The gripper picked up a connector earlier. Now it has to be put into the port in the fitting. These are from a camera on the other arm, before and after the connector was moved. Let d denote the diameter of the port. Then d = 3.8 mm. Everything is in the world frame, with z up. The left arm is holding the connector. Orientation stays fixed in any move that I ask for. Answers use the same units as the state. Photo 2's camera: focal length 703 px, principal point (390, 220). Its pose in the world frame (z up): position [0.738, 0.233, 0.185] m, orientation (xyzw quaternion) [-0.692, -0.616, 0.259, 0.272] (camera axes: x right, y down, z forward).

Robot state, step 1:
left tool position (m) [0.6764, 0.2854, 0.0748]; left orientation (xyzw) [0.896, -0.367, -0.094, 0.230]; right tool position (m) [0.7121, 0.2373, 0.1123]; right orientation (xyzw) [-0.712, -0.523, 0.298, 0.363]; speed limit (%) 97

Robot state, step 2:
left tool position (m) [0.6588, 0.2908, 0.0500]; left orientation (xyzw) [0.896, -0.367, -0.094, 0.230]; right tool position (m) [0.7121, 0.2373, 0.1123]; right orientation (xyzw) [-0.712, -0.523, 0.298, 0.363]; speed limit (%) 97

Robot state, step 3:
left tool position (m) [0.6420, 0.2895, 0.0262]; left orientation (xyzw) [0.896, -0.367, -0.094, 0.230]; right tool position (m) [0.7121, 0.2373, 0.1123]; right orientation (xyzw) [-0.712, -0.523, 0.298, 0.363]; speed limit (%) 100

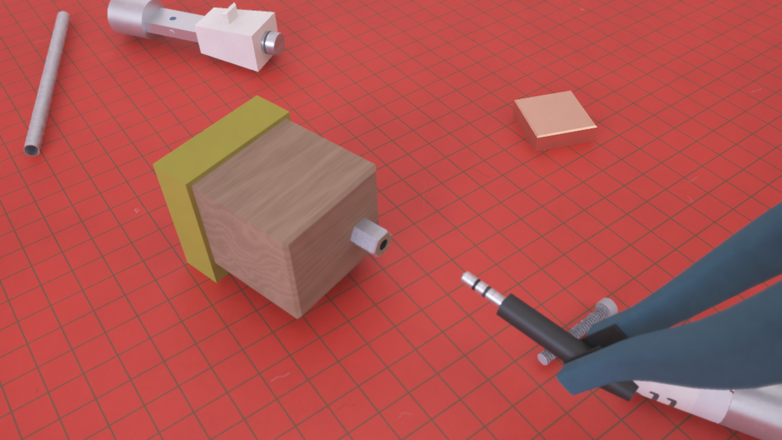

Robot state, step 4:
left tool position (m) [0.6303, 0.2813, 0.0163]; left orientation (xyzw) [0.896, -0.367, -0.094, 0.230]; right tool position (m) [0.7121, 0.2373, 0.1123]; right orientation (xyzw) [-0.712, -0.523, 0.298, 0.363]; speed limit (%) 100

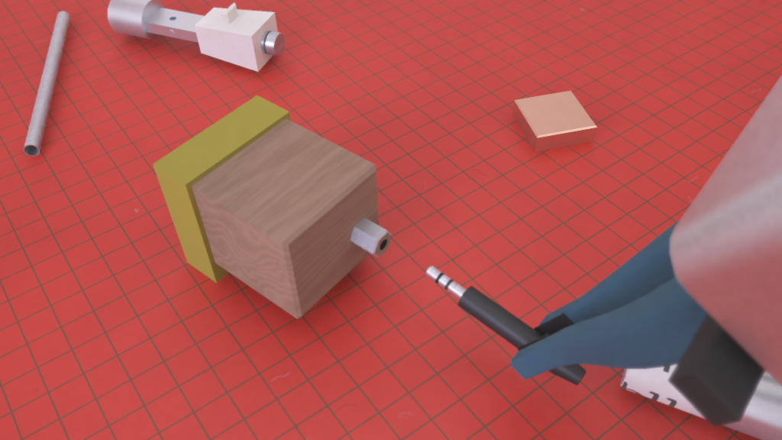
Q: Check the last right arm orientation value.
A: [-0.712, -0.523, 0.298, 0.363]
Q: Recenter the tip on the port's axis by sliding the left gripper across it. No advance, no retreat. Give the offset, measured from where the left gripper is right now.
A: [0.0010, -0.0010, 0.0017]
